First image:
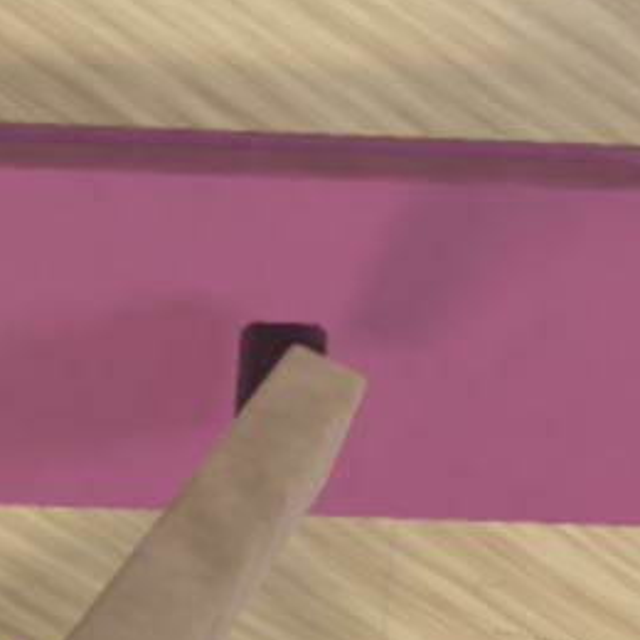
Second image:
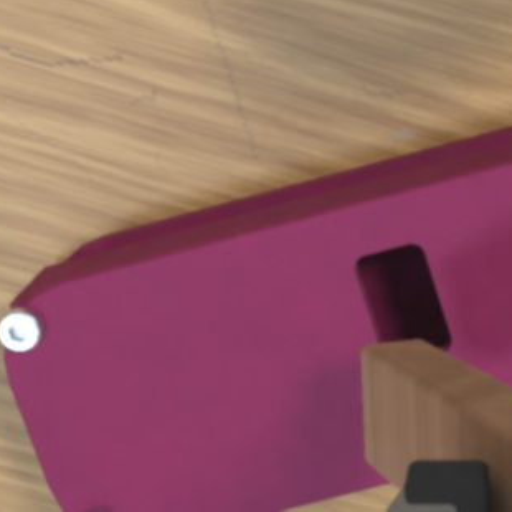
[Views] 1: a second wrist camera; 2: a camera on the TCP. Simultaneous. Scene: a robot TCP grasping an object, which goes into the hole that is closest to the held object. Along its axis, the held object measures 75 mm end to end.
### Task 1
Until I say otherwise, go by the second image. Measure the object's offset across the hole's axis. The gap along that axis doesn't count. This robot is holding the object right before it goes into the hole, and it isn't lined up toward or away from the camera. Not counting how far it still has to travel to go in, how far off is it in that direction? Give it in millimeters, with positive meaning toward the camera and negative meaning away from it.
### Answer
-5.2 mm
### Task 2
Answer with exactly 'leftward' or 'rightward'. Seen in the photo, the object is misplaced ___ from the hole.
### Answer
rightward
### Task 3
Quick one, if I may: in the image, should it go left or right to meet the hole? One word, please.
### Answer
left
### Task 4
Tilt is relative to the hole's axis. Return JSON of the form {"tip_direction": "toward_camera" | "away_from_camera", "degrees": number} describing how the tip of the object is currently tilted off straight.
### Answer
{"tip_direction": "away_from_camera", "degrees": 19}
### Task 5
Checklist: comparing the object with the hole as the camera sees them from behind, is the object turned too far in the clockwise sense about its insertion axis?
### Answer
Yes
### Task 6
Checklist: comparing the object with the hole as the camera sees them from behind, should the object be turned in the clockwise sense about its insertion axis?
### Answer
No
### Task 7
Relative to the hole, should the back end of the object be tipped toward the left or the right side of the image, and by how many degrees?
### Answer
Toward the left side, 17 degrees
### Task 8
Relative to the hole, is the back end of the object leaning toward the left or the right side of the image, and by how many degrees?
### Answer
Toward the right side, 17 degrees
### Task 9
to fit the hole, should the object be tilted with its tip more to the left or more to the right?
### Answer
right
